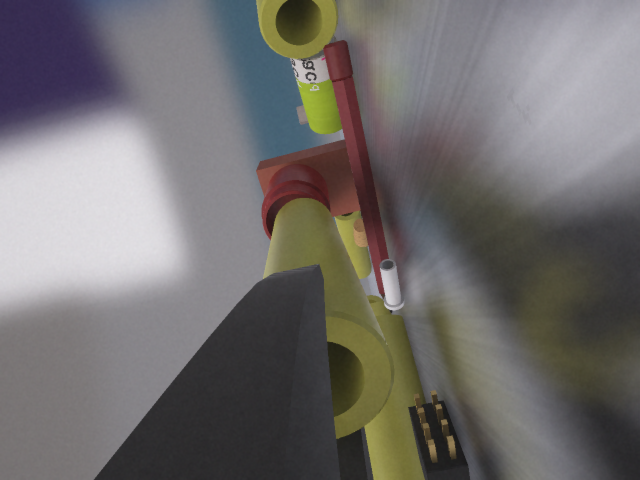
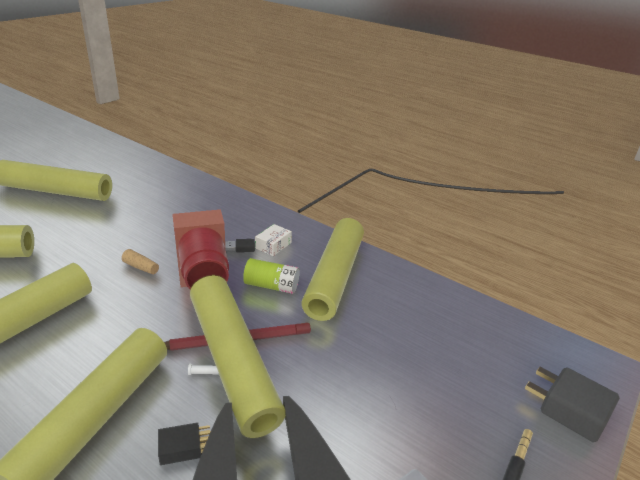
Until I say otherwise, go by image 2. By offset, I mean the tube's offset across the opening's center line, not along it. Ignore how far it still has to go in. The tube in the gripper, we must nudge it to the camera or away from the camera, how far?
To the camera, 5.4 mm.

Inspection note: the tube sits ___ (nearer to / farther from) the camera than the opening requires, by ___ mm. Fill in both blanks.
Farther from, 5.4 mm

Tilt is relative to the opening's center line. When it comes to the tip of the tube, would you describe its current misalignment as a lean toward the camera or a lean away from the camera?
Toward

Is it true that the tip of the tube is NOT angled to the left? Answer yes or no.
no

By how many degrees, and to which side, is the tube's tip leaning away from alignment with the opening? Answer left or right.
8 degrees, left
